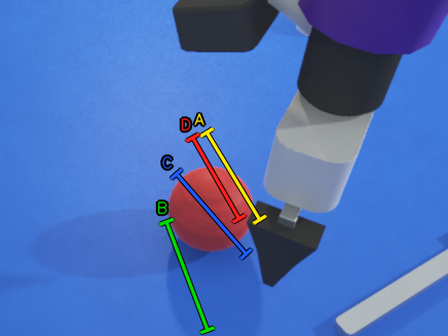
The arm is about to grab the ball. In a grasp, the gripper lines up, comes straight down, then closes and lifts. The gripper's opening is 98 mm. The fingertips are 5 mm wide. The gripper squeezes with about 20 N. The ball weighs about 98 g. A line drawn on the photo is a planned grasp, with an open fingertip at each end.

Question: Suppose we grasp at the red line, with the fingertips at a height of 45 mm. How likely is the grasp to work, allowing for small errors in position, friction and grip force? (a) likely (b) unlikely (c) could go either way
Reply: b
